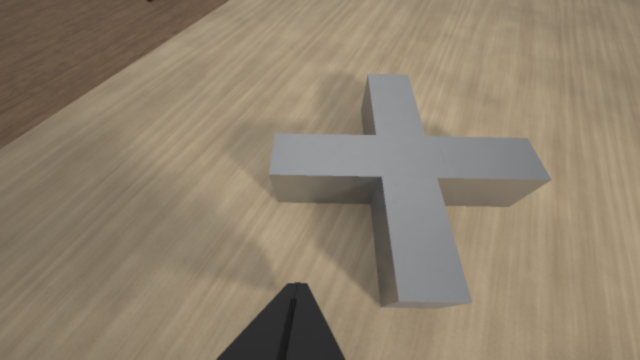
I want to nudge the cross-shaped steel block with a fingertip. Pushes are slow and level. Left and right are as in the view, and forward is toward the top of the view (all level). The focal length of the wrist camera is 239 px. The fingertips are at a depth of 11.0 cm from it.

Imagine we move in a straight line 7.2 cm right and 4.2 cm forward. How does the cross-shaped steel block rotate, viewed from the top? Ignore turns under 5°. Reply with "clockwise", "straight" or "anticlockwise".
anticlockwise

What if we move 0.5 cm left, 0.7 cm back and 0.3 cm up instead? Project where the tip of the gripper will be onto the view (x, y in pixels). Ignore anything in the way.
(285, 316)
